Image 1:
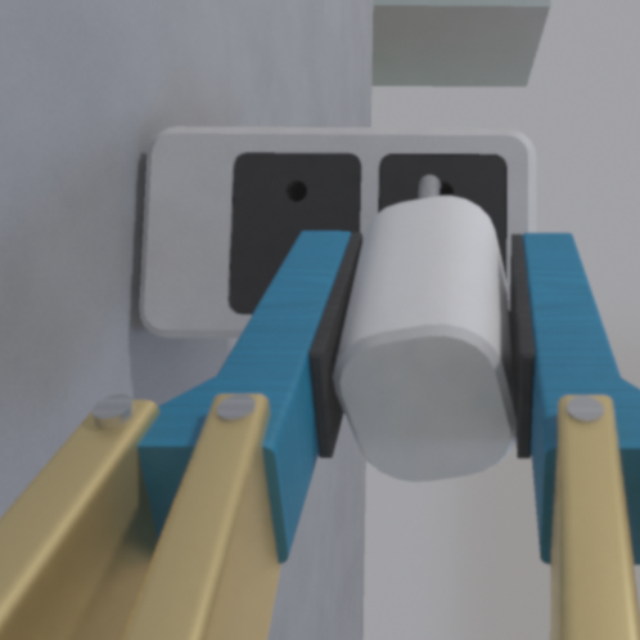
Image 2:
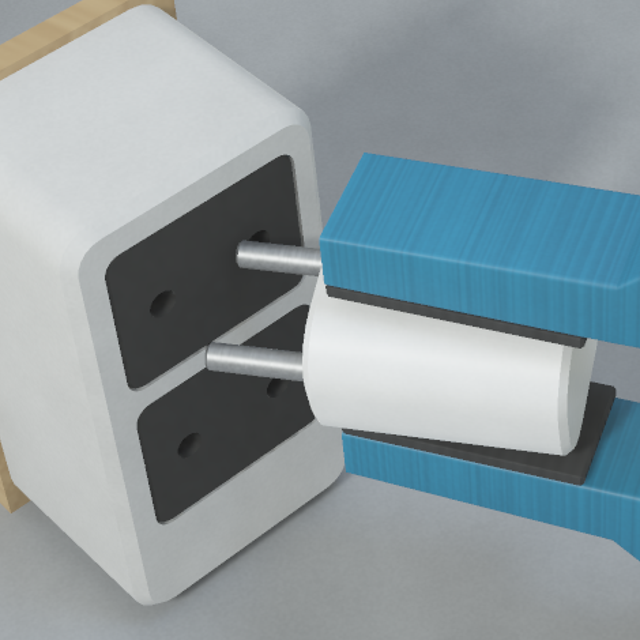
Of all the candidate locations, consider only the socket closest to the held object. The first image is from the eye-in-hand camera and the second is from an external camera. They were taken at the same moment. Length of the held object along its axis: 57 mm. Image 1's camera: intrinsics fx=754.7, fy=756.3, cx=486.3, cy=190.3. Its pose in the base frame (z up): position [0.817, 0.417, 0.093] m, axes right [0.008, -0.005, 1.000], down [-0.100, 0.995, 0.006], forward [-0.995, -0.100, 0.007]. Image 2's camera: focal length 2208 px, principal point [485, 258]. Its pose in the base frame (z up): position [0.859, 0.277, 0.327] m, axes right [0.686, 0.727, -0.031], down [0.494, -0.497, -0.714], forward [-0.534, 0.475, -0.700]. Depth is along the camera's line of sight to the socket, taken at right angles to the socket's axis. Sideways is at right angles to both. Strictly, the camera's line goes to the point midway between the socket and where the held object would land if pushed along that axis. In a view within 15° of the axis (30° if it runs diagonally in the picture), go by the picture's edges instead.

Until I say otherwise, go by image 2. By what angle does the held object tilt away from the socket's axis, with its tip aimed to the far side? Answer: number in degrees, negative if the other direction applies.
-17
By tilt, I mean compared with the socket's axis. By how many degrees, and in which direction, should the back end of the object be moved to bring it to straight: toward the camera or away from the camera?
17°, toward the camera
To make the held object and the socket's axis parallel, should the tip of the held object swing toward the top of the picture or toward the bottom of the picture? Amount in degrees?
31 deg up
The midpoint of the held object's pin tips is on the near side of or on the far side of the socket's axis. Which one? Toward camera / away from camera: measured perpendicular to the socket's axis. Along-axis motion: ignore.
near side
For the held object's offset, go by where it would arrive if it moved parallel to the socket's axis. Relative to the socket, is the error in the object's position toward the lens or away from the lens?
Toward the lens
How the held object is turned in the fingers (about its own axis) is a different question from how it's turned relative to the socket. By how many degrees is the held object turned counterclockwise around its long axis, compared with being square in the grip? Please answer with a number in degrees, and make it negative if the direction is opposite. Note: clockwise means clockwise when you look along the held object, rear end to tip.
+12
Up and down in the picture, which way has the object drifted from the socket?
Down
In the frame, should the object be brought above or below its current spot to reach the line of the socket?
Above
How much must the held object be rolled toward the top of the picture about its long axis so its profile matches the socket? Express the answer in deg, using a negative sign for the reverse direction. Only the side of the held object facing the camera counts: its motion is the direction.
+12
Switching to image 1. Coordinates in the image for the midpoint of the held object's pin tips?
[439, 220]
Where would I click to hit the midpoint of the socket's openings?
[442, 233]
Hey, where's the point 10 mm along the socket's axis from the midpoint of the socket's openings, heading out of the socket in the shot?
[439, 231]
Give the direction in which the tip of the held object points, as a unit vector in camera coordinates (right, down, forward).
[-0.02, -0.49, 0.87]
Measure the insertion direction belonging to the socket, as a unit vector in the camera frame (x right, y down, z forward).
[-0.01, 0.10, 0.99]
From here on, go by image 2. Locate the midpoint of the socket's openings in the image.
[211, 273]
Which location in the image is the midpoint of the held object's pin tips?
[223, 303]
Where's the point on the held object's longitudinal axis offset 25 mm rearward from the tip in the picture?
[379, 322]
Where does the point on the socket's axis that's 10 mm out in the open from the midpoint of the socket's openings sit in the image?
[251, 305]
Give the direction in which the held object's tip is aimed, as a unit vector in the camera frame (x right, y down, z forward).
[-0.98, -0.11, 0.18]
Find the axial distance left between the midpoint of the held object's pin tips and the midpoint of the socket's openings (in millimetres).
6
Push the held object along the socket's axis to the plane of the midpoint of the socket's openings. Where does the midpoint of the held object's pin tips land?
[198, 283]
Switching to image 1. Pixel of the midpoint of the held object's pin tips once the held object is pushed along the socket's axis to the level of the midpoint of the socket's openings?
[441, 222]
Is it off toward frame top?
Yes
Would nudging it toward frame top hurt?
Yes
